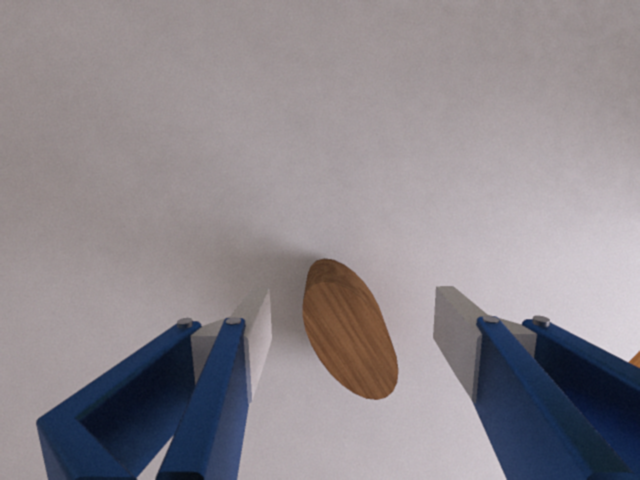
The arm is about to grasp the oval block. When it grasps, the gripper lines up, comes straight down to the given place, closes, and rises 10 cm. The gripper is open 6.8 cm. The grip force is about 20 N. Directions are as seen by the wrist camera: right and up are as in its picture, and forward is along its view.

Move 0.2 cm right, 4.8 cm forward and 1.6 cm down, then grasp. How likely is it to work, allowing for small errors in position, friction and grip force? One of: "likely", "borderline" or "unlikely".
likely

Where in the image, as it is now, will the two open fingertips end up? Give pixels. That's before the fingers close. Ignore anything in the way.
[286, 324] and [411, 324]

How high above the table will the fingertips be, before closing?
2.2 cm

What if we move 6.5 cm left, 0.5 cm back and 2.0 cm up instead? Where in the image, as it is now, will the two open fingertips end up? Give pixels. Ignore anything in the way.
[108, 266] and [276, 264]

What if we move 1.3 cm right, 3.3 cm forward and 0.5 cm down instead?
[305, 311] and [439, 310]

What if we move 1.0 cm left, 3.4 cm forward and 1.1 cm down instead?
[260, 322] and [394, 321]

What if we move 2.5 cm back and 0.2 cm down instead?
[261, 333] and [457, 332]

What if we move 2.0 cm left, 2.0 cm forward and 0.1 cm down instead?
[233, 307] and [378, 306]

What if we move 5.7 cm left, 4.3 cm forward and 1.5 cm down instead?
[174, 325] and [301, 324]

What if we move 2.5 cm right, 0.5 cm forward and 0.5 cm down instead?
[330, 322] and [489, 321]
